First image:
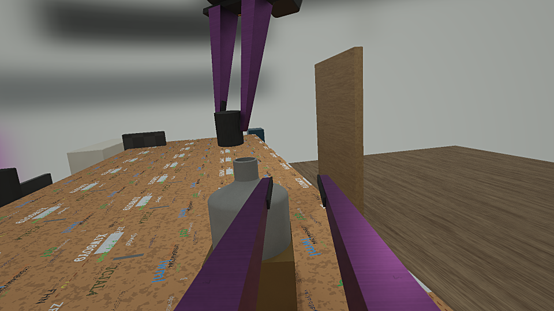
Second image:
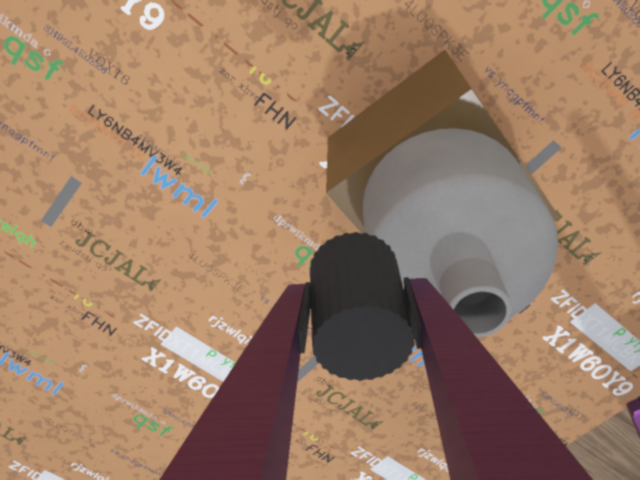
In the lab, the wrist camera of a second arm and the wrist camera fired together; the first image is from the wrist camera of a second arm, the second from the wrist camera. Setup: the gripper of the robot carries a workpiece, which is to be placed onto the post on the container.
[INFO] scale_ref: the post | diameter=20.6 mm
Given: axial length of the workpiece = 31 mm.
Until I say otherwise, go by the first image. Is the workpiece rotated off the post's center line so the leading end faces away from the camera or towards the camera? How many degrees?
away, 5°
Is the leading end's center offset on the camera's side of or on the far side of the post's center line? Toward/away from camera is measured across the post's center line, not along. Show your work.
The first image: leading end at (231, 143), post at (245, 159)
The second image: leading end at (353, 268), post at (479, 313)
Let g be the gap along the axis, d the offset away from the first image's camera, and s the offset to the right in the first image
s ≈ -11.3 mm
In the first image it looks 16.5 mm out along the axis: 0.98 g + 0.2 d = 16.5
In the second image it looks -22.2 mm out along the axis: 0.64 g - 0.69 d - 0.34 s = -22.2
Solving: g = 7.7 mm, d = 44.9 mm
=> far side
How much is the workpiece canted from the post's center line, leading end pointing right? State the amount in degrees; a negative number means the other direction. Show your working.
Leading end at (231, 143)
30 mm back along its center line: (227, 113)
If it were straight, that would be at (228, 113)
The difference has a component of 0.4 px left
At about 1.05 px/mm, that's 0.4 / 1.05 = 0.4 mm
Its rear end leans asin(0.4 / 30) = 1° that way, so its leading end points right
=> +1
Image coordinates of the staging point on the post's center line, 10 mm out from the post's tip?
(244, 147)
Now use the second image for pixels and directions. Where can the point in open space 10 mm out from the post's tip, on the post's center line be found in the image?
(486, 333)
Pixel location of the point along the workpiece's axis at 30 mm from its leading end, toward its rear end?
(362, 341)
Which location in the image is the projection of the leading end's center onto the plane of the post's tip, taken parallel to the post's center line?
(352, 253)
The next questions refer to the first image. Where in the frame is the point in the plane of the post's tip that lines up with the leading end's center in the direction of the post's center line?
(231, 151)
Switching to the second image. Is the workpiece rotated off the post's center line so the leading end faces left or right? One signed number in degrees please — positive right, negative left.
-2
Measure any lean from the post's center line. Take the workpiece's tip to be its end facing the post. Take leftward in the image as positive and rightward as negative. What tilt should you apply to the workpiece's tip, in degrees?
-2°
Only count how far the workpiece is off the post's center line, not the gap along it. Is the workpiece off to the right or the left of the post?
It's off to the left.
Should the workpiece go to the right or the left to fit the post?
It should go to the right.
